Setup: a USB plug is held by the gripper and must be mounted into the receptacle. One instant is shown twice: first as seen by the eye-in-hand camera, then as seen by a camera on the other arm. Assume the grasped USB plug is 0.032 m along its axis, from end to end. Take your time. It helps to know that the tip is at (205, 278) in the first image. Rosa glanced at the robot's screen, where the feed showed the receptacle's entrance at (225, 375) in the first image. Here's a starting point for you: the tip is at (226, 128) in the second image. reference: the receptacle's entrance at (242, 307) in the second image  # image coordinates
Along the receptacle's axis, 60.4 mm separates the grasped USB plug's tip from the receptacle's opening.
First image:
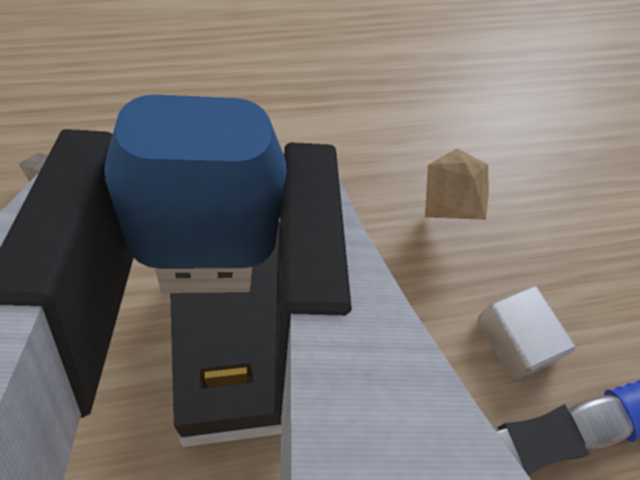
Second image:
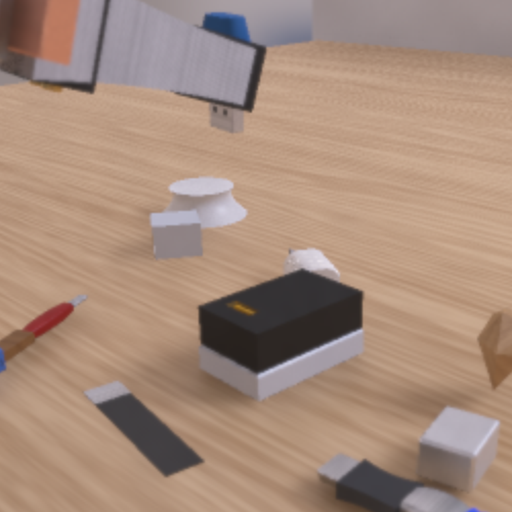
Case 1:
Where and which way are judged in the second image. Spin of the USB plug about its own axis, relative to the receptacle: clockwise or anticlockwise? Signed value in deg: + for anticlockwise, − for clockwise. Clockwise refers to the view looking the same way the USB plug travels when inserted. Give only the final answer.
-4.1

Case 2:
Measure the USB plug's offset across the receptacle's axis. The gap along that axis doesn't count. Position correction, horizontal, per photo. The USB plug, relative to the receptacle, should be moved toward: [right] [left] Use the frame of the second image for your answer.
Right

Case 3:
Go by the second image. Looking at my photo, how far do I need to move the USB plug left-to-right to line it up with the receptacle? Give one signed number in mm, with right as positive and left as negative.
+3 mm

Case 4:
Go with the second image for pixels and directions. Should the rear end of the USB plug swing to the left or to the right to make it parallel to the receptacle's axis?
left

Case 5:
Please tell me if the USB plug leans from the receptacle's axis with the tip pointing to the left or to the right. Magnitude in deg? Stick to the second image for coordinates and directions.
left, 1.6°

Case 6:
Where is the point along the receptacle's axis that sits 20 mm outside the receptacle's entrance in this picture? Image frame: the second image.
(240, 252)

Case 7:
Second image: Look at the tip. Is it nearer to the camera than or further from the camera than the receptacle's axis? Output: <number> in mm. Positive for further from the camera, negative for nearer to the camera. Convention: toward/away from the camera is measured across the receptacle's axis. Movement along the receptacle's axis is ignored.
-2

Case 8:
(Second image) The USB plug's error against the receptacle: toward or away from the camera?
Toward

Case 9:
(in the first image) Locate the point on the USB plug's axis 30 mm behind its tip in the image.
(196, 141)

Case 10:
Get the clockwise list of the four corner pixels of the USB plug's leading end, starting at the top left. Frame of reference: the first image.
(162, 263), (249, 263), (249, 292), (160, 293)

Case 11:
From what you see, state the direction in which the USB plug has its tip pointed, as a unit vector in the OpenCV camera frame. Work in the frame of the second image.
[-0.01, 0.88, 0.48]

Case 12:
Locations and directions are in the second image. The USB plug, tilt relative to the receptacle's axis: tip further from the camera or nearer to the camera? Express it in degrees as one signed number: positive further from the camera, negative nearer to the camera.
1.9

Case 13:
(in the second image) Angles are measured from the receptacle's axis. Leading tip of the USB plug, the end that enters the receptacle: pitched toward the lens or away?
Away

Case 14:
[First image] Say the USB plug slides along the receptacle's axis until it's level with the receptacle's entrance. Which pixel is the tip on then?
(225, 389)

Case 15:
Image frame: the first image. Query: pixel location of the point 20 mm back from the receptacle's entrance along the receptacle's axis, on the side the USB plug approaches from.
(221, 348)

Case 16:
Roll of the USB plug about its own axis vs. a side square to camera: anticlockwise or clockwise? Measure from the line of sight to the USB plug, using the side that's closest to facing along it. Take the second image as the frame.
anticlockwise

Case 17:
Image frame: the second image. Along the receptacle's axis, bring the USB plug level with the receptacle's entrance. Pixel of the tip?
(234, 310)

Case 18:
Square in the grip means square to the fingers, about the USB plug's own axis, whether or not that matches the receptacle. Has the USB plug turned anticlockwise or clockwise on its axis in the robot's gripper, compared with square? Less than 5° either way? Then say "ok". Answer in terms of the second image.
ok

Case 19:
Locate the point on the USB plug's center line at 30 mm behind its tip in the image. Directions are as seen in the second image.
(224, 23)
